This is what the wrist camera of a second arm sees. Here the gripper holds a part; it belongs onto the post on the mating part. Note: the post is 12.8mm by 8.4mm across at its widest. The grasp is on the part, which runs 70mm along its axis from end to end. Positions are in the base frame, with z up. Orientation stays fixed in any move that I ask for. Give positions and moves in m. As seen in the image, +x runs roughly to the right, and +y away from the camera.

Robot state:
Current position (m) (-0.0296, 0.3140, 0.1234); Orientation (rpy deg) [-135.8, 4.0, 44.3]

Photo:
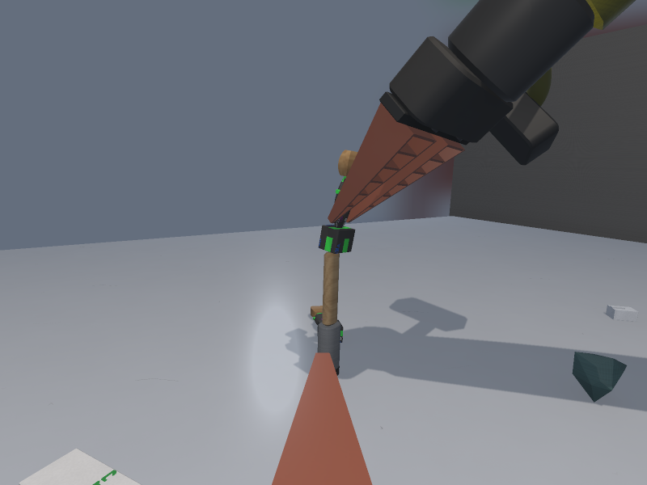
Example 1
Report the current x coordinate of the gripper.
-0.0296

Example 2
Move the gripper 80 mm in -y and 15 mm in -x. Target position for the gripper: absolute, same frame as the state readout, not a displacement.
(-0.0446, 0.2340, 0.1234)
